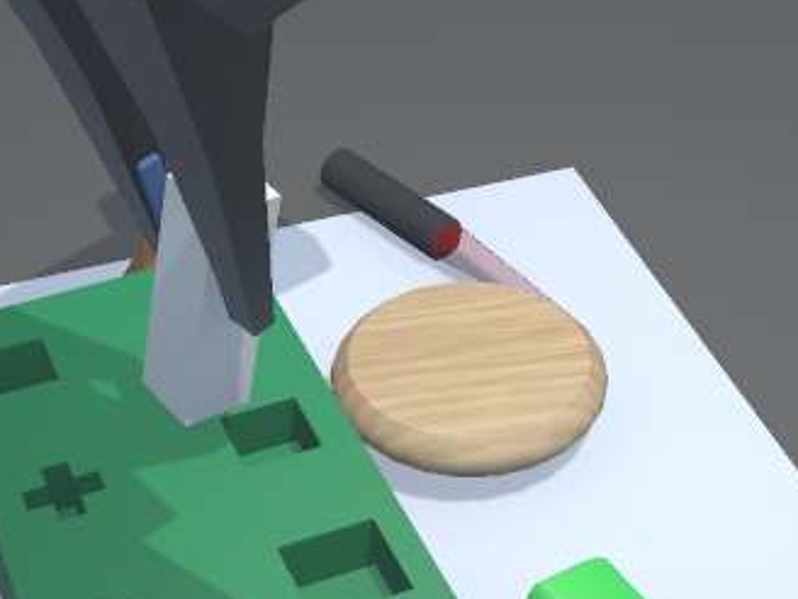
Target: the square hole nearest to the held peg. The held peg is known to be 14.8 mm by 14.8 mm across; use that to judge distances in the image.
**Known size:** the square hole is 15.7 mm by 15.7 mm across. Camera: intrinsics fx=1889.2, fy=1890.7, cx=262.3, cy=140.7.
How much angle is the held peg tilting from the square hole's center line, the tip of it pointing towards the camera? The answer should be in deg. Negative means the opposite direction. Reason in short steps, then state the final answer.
If it were straight, the held peg would be seen about 50° from end-on
It's seen about 51° from end-on
Its back end leans 51 - 50 = 1° away from the camera, so its tip points towards the camera
So: 1

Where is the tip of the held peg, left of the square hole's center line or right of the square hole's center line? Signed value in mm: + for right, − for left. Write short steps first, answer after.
Tip at (195, 393), square hole at (269, 430)
Gap along the axis ≈ 11.4 mm
Pushed straight in, it lands at (200, 438)
Its miss has a component of 70.2 px left
Scale that way ≈ 5.12 px/mm
Offset = 70.2 / 5.12 = 13.7 mm
So: -13.7

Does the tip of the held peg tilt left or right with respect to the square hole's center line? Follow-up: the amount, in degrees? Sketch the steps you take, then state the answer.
Tip at (195, 393)
20 mm back along its center line: (206, 310)
If it were straight, that would be at (186, 311)
The difference has a component of 20.5 px right
At about 5.37 px/mm, that's 20.5 / 5.37 = 3.8 mm
Its back end leans asin(3.8 / 20) = 11° that way, so its tip points left
So: 11° left

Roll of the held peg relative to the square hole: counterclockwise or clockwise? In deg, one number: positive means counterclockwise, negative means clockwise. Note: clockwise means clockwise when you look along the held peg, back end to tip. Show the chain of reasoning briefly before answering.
Across its tip, its midline runs from (165, 404) to (224, 382)
Matched to the square hole, that would run from (160, 398) to (229, 389)
So it's rolled about 17° counterclockwise
So: 17

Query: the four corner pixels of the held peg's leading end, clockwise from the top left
(144, 383), (203, 362), (245, 403), (185, 426)

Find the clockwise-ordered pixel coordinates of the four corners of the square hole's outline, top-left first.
(219, 417), (293, 395), (321, 445), (245, 467)

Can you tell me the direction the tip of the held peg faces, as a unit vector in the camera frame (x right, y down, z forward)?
[-0.13, 0.84, 0.52]

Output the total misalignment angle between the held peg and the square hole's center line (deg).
11
